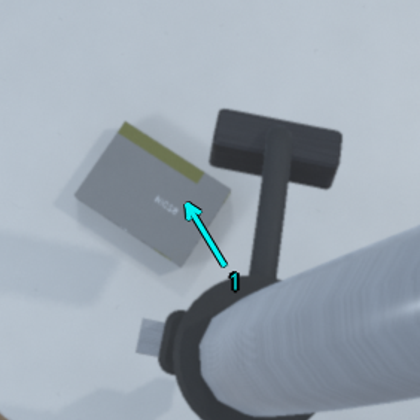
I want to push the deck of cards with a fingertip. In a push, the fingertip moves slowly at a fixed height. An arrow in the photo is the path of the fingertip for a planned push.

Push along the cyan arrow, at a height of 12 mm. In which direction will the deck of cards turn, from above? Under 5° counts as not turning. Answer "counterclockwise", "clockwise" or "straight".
counterclockwise
